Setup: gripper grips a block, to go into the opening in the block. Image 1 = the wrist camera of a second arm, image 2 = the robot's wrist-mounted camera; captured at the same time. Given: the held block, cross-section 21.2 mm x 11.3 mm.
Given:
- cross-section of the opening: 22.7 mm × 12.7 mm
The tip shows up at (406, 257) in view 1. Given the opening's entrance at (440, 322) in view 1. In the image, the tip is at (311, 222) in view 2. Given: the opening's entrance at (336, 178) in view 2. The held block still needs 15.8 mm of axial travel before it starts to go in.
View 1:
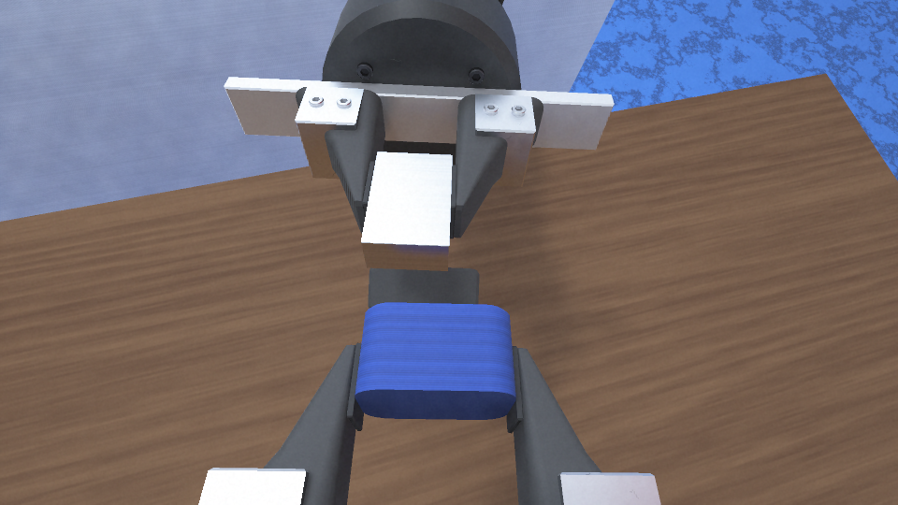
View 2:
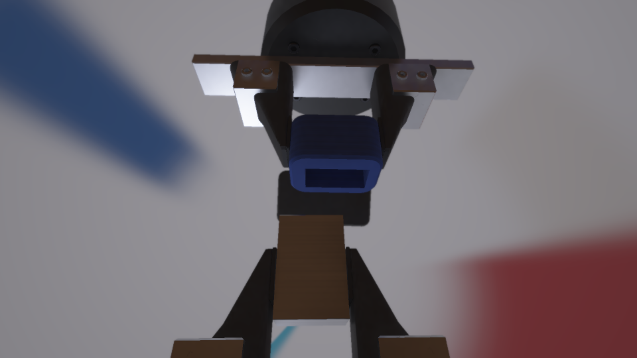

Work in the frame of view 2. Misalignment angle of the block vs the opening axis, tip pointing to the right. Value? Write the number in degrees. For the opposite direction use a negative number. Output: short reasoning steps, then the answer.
Tip at (311, 222)
30 mm back along its center line: (311, 314)
If it were straight, that would be at (309, 315)
The difference has a component of 2.3 px to the right
At about 3.38 px/mm, that's 2.3 / 3.38 = 0.7 mm
Its rear end leans asin(0.7 / 30) = 1° that way, so its tip points to the left
Answer: -1
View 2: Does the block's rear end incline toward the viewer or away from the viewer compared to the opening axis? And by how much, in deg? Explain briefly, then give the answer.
If it were straight, the block would be seen about 66° from end-on
It's seen about 64° from end-on
Its rear end leans 66 - 64 = 2° toward the viewer, so its tip points away from the viewer
Answer: toward, 2°
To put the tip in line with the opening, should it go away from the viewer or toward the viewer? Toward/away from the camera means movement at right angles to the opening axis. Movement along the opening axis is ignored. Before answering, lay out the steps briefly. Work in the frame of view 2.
Tip at (311, 222), opening at (336, 178)
Gap along the axis ≈ 15.8 mm
Pushed straight in, it lands at (312, 183)
Its miss has a component of 4.7 px away from the viewer
Scale that way ≈ 1.41 px/mm
Offset = 4.7 / 1.41 = 3.3 mm
Answer: toward
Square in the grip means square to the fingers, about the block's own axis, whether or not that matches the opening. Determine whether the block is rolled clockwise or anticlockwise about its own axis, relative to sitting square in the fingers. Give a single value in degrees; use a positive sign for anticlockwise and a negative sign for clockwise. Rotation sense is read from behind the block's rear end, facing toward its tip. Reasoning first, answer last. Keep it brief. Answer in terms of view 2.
Across its tip, its midline runs from (280, 222) to (341, 222)
Square in the fingers, that would run from (280, 222) to (341, 222)
So it's rolled about 0°
Answer: 0
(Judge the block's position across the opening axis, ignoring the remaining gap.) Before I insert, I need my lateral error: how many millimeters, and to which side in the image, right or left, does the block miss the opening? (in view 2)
8.9 mm, left
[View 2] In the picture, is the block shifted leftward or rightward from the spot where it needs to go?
It's shifted leftward.
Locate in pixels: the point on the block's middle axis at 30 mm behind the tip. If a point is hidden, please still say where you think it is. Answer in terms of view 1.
(415, 172)
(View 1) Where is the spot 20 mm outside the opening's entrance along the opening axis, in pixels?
(441, 252)
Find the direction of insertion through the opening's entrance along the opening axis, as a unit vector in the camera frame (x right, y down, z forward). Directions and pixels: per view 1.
[-0.01, 0.83, -0.55]
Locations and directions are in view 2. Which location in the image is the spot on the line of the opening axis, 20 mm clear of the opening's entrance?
(337, 229)
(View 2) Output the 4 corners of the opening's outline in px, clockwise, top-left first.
(304, 168), (369, 169), (364, 188), (305, 187)
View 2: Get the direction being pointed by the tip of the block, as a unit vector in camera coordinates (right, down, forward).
[-0.01, -0.83, 0.56]
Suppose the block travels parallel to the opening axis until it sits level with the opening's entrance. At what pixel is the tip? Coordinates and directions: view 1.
(402, 315)
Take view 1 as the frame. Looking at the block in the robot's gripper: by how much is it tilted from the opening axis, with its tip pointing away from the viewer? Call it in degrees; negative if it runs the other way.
-2
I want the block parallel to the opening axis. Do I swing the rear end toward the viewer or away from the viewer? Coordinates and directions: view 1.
toward
